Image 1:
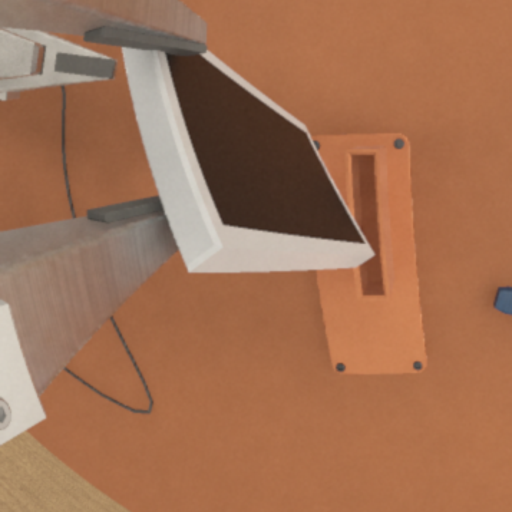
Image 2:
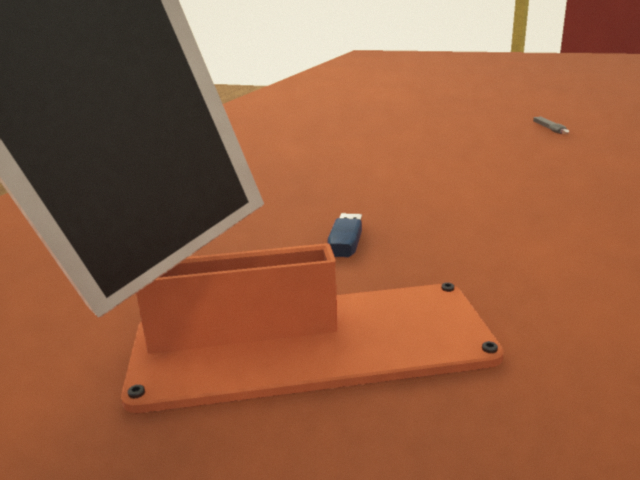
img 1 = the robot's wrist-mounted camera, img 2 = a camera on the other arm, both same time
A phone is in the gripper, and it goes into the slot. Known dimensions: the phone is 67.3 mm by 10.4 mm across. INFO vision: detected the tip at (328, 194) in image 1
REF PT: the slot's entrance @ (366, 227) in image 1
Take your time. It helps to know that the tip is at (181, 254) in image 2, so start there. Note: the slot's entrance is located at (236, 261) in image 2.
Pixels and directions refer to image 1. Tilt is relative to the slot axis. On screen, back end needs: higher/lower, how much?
Lower, 15.9°
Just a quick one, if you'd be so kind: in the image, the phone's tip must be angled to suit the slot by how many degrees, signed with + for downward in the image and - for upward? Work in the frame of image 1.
-15.9°
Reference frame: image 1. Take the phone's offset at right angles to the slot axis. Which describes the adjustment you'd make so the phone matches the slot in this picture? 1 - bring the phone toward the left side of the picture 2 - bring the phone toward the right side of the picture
2
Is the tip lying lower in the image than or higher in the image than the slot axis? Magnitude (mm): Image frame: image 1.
higher, 17.5 mm
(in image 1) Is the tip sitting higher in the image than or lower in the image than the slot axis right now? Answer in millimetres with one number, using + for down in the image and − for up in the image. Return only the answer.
-17.5
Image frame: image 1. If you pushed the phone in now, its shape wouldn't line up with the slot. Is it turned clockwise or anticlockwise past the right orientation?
It's turned anticlockwise past it.
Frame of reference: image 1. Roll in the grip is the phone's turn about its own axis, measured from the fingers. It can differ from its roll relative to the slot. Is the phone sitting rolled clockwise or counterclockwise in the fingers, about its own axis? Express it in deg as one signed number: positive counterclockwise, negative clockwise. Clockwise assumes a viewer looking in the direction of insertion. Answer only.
+31.8
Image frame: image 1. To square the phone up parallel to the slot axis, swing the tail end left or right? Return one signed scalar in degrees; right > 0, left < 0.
+7.3
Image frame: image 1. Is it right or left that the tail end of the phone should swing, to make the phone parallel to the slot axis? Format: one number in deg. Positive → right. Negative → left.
+7.3
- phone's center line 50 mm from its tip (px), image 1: (279, 175)
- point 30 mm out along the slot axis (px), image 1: (355, 243)
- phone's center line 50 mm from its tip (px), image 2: (110, 123)
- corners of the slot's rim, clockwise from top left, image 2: (145, 264), (323, 246), (327, 259), (141, 277)
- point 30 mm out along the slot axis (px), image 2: (228, 186)
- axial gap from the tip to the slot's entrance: 12.0 mm
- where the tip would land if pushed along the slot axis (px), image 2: (186, 285)
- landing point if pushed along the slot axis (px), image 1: (334, 190)
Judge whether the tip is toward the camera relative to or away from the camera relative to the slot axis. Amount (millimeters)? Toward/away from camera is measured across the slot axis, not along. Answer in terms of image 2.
toward, 12.9 mm
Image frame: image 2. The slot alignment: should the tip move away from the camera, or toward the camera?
away
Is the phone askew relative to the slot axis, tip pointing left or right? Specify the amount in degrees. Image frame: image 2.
right, 16.5 degrees
